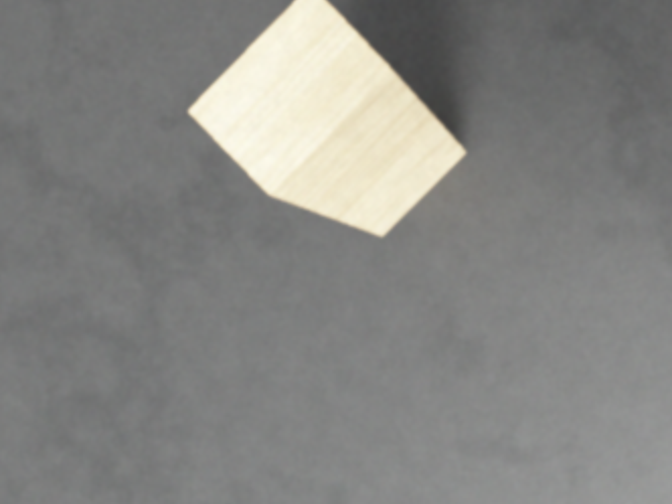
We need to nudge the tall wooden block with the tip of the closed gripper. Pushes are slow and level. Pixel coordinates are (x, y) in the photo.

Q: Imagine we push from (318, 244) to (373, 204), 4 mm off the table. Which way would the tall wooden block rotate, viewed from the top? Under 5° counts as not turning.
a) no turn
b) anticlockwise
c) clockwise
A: b
